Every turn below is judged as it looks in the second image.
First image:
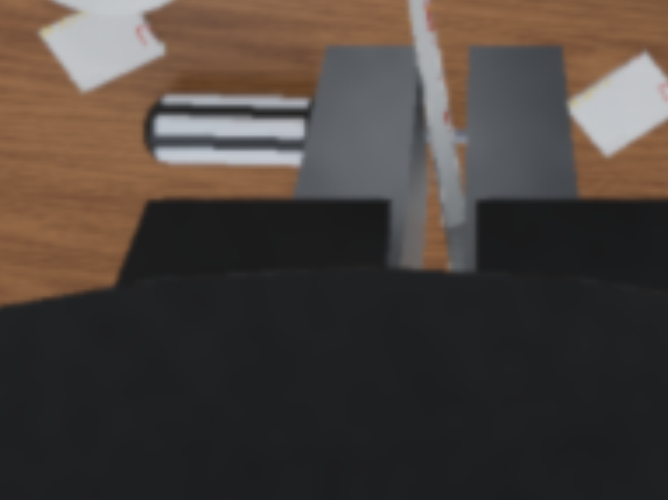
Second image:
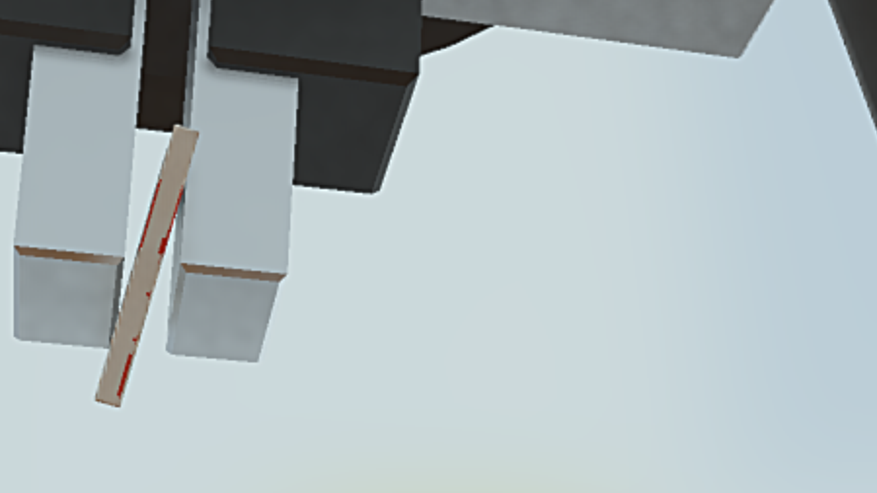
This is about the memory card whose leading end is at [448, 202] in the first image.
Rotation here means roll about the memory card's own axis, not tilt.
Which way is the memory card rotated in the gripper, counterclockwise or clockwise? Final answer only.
clockwise
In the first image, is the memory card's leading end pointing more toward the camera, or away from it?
away
